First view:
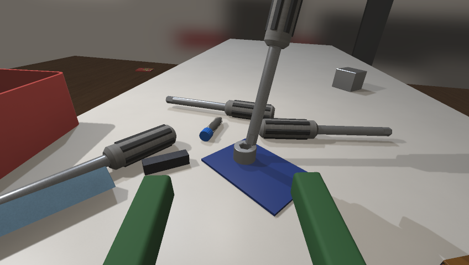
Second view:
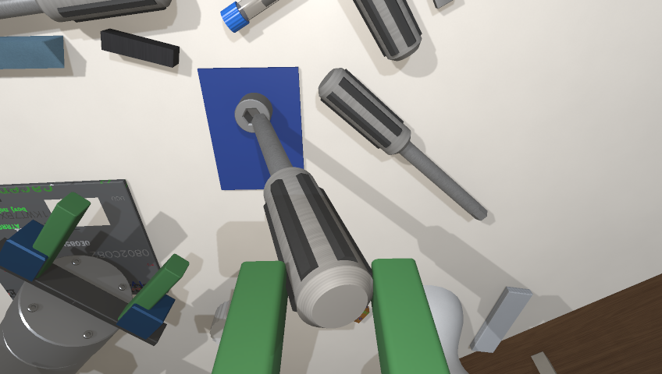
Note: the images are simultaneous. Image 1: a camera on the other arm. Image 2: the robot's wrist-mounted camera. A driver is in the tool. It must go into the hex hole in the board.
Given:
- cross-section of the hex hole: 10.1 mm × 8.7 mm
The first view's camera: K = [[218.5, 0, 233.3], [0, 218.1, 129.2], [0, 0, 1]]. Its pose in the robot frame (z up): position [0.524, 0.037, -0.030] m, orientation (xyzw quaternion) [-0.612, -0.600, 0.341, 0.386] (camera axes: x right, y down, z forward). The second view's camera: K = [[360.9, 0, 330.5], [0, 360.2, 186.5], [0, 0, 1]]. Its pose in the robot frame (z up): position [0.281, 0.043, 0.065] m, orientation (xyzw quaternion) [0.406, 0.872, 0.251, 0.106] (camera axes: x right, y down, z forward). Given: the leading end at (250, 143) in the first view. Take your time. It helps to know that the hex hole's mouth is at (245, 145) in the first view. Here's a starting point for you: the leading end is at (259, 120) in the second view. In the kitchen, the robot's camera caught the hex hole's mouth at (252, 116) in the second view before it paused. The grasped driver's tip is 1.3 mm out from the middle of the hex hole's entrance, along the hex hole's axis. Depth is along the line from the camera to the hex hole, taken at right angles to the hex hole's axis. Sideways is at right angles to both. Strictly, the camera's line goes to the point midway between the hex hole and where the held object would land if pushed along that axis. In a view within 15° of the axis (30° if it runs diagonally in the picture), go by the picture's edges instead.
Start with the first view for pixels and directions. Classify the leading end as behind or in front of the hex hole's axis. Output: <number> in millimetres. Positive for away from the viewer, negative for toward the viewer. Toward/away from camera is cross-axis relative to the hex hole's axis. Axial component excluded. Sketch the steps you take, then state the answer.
The first view: leading end at (250, 143), hex hole at (245, 145)
The second view: leading end at (259, 120), hex hole at (252, 116)
Let g be the gap along the axis, d the offset away from the first view's camera, and s the offset to the right in the first view
s ≈ 4.2 mm
In the first view it looks 2.2 mm out along the axis: 0.85 g + 0.53 d - 0.01 s = 2.2
In the second view it looks 0.1 mm out along the axis: 0.39 g - 0.86 d + 0.31 s = 0.1
Solving: g = 1.4 mm, d = 2.0 mm
So: +2.0

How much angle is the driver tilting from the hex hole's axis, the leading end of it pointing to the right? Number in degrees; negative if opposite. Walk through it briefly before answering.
Leading end at (250, 143)
50 mm back along its center line: (264, 87)
If it were straight, that would be at (255, 88)
The difference has a component of 9.5 px to the right
At about 1.27 px/mm, that's 9.5 / 1.27 = 7.5 mm
Its tail end leans asin(7.5 / 50) = 9° that way, so its leading end points to the left
So: -9

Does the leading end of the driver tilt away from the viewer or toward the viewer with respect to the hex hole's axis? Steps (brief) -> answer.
If it were straight, the driver would be seen about 59° from end-on
It's seen about 73° from end-on
Its tail end leans 73 - 59 = 14° away from the viewer, so its leading end points toward the viewer
So: Toward

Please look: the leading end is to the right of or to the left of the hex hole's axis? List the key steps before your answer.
Leading end at (250, 143), hex hole at (245, 145)
Gap along the axis ≈ 1.3 mm
Pushed straight in, it lands at (250, 145)
Its miss has a component of 4.9 px to the right
Scale that way ≈ 1.15 px/mm
Offset = 4.9 / 1.15 = 4.3 mm
So: Right

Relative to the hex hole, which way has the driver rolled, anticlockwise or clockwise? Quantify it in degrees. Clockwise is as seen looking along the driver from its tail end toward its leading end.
0 degrees
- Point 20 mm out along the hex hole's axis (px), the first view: (247, 125)
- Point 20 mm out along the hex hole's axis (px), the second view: (245, 130)
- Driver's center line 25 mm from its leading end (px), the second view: (266, 135)
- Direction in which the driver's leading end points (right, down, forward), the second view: [-0.30, -0.46, 0.84]
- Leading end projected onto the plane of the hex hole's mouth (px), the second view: (260, 119)
